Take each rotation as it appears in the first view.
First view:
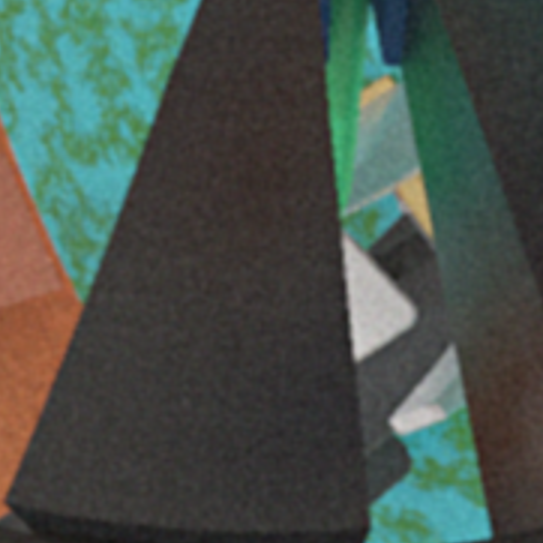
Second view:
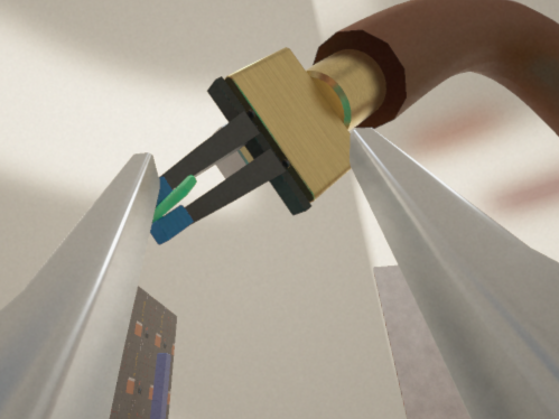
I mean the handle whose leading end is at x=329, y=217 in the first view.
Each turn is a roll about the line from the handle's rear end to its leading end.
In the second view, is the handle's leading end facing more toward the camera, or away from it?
toward
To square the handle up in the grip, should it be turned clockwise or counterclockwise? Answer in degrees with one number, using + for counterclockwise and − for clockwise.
16.9
